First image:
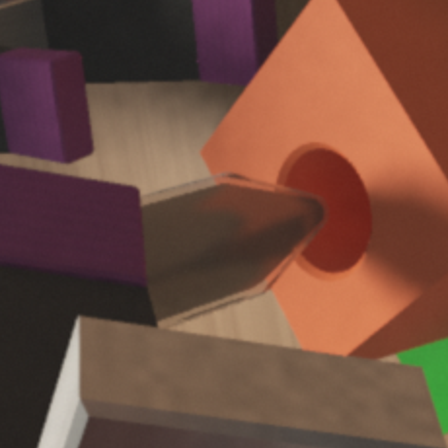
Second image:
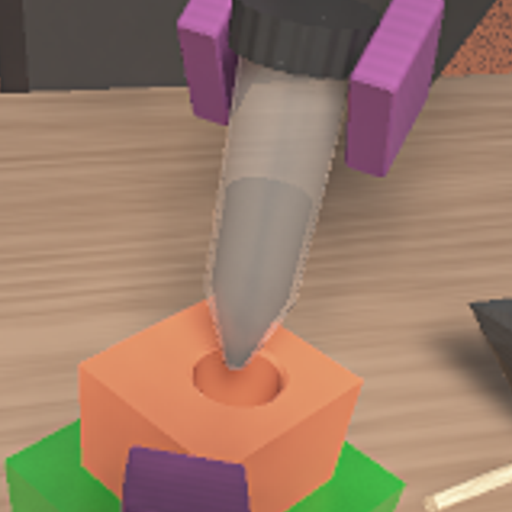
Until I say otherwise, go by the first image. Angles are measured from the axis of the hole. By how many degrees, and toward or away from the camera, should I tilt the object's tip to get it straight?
3 degrees, toward the camera.
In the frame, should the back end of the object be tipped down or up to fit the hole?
up
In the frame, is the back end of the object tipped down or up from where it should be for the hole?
down
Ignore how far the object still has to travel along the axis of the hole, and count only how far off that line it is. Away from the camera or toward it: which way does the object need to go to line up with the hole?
away
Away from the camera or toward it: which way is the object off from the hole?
toward
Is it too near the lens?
Yes
